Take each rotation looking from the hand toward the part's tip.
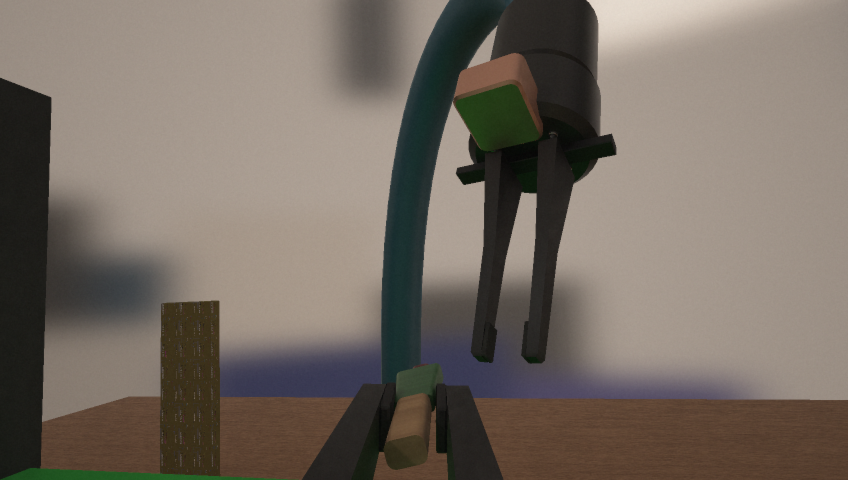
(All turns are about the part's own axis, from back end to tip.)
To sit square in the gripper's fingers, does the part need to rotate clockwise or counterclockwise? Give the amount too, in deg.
Clockwise, 15°

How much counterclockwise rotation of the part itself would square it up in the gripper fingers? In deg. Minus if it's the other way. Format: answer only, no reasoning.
-15
